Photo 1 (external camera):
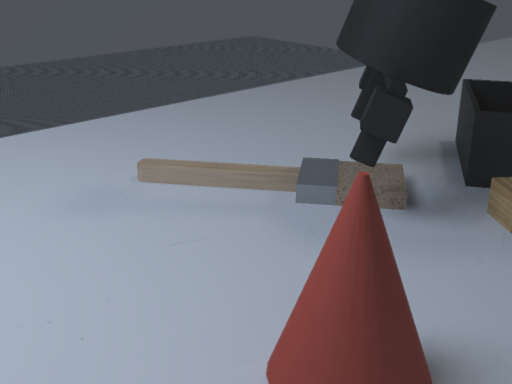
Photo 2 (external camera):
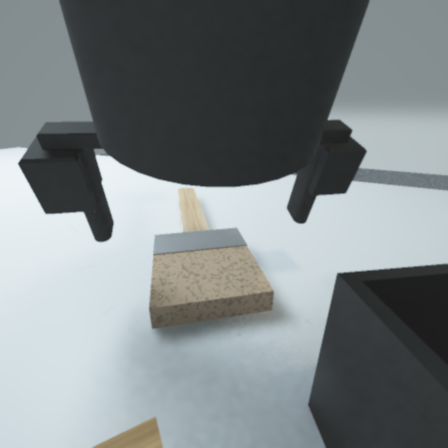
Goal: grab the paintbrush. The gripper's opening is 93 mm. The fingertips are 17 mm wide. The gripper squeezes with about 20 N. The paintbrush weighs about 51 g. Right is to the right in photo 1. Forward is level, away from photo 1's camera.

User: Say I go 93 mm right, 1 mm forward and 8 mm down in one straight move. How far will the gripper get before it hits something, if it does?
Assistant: About 60 mm
